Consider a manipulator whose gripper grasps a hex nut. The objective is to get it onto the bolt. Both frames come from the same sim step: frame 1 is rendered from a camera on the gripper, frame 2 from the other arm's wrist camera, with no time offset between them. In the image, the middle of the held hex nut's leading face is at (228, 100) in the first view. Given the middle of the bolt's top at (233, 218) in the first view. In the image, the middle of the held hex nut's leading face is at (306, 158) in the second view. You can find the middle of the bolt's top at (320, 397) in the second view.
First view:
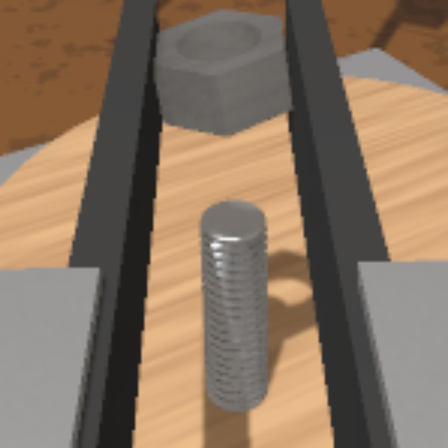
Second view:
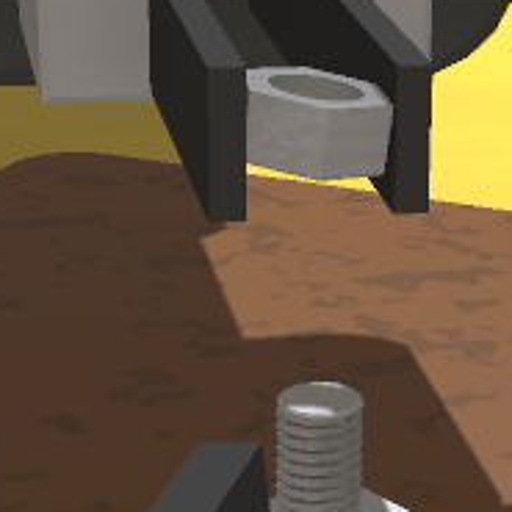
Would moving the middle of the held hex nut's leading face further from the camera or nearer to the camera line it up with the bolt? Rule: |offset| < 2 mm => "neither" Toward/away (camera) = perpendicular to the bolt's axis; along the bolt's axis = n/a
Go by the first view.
further
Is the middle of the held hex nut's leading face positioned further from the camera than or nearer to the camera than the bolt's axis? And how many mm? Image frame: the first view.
nearer, 8.5 mm
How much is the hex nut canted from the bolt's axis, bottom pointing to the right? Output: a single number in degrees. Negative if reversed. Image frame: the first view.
7
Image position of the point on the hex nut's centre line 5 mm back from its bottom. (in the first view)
(221, 56)
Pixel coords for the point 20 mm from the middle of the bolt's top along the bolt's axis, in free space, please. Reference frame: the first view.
(229, 65)
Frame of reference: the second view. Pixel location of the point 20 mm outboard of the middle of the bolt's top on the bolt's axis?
(322, 192)
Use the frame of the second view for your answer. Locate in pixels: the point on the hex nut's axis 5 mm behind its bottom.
(314, 106)
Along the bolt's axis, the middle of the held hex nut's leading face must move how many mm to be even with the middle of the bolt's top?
20.5 mm
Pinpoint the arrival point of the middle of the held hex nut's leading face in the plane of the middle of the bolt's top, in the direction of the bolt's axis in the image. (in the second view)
(305, 362)
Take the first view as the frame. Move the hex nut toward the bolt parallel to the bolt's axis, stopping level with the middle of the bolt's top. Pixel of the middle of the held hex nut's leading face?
(232, 266)
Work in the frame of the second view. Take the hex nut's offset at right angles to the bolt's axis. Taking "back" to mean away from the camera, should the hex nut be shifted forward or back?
forward
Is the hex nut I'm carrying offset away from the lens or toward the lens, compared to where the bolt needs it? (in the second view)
It's offset away from the lens.
